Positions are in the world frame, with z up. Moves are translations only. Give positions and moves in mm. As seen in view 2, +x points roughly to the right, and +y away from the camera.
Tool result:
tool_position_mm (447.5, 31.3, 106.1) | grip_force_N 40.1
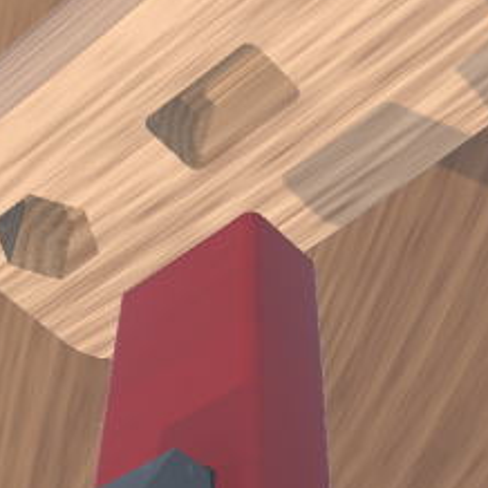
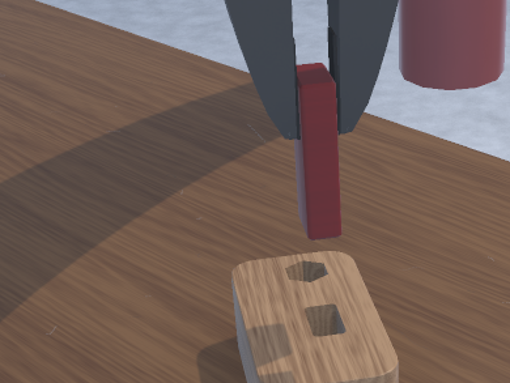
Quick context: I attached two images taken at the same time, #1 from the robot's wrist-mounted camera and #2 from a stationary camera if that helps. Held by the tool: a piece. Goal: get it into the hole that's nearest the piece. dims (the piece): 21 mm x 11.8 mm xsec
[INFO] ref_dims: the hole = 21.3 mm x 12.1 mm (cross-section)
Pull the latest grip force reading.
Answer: 40.1 N
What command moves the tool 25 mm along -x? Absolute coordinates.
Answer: (422.5, 31.3, 106.1)
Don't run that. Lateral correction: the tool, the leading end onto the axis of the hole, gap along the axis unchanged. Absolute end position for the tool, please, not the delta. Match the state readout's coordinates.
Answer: (447.5, 31.4, 106.1)
